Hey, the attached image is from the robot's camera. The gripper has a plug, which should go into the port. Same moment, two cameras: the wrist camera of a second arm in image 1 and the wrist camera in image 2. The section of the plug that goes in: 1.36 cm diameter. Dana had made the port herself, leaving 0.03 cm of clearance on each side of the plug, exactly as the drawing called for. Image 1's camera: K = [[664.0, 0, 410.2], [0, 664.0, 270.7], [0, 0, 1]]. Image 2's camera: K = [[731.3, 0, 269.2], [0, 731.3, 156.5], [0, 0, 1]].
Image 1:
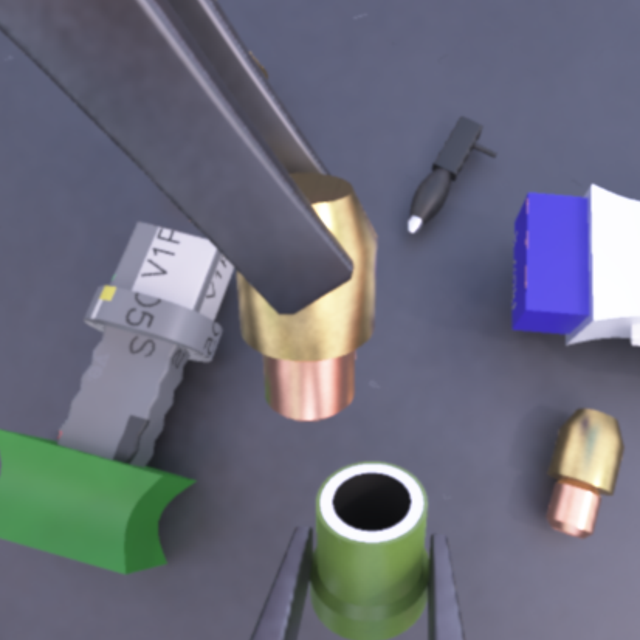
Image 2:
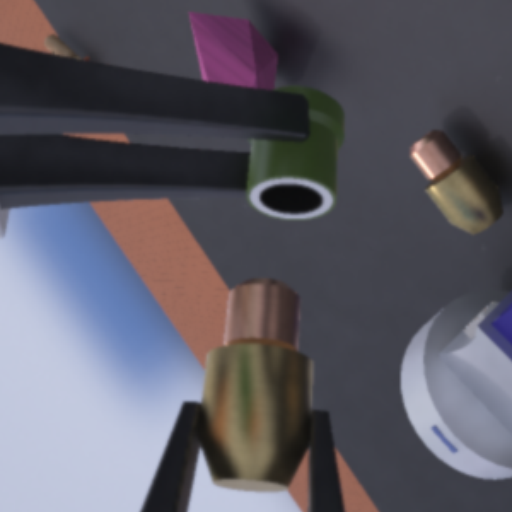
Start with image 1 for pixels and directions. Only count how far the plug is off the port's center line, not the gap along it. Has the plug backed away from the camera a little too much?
No

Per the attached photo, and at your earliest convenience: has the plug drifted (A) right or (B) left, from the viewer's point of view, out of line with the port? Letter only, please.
B

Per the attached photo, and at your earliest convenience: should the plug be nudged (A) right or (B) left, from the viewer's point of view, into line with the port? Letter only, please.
A
